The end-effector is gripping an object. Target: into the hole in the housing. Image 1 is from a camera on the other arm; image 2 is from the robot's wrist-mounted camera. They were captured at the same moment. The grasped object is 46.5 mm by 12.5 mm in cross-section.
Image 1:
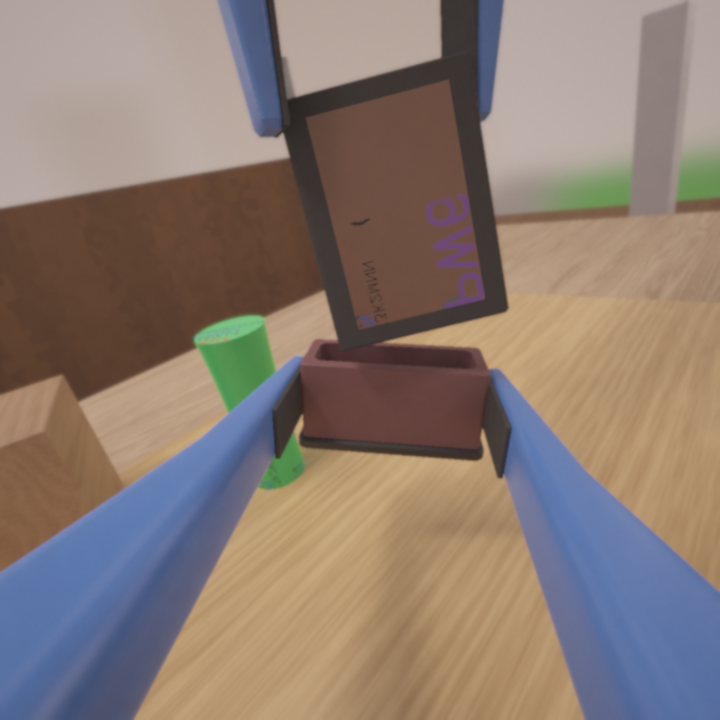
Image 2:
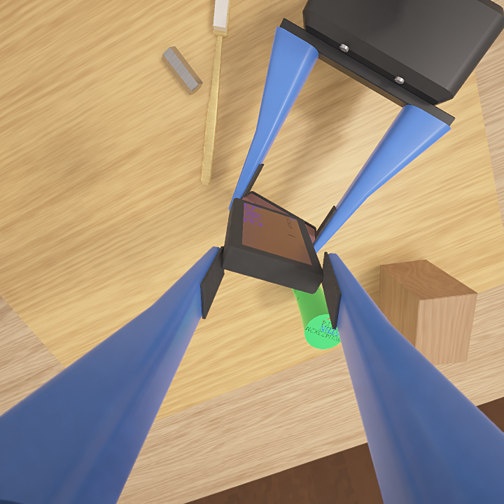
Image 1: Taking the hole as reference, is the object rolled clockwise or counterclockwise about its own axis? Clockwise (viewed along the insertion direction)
counterclockwise
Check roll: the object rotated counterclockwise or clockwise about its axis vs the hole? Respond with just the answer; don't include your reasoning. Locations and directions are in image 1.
counterclockwise
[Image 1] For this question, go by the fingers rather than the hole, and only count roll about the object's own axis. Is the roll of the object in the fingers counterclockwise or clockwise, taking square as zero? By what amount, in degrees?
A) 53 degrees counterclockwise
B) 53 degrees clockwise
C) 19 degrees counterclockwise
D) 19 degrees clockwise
D
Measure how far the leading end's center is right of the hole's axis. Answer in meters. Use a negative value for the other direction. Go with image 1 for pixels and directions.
0.007
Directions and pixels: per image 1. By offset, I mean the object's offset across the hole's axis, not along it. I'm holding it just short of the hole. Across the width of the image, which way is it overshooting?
To the right.
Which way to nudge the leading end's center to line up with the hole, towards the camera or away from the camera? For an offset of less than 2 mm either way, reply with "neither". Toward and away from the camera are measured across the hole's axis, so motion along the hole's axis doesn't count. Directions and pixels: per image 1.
away
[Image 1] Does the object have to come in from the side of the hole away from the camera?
No
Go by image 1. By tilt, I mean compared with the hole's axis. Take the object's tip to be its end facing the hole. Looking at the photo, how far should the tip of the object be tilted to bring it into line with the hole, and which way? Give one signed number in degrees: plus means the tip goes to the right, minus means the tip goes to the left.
-16°
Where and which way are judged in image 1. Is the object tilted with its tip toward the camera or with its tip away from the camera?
It's tilted 6° with its tip toward the camera.
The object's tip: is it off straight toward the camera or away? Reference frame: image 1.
Toward, by 6°.
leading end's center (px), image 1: (421,328)
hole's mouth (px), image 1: (394,355)
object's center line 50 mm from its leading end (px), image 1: (381,136)
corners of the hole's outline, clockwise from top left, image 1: (321,342), (471,350), (478,369), (312,360)
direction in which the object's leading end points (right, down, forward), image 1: [0.24, 0.94, 0.25]
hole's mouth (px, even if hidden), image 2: (271,230)
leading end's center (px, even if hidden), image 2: (266,217)
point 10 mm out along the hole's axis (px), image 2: (269,234)
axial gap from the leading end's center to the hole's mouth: 0.012 m
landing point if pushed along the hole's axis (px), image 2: (269,213)
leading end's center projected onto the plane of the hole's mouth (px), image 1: (418,368)
